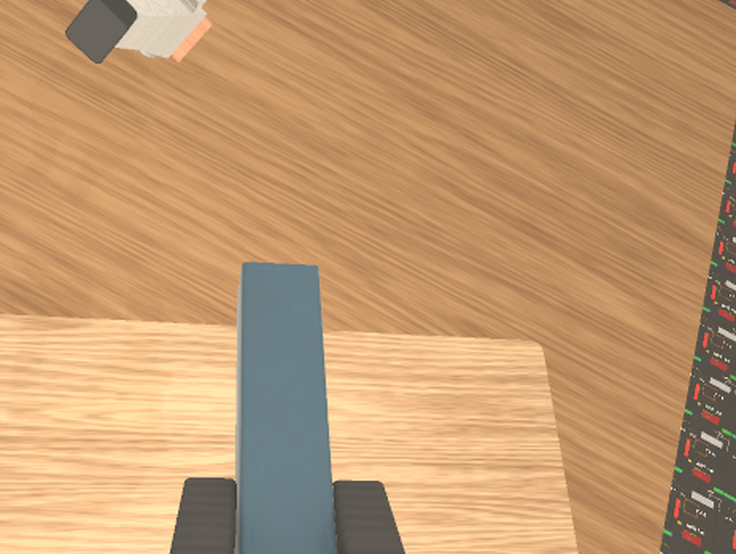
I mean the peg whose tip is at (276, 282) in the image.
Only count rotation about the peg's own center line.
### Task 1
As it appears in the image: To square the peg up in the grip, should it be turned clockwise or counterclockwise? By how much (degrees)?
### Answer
Counterclockwise, 5°

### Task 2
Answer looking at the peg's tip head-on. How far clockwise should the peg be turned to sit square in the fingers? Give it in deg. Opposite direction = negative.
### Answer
5
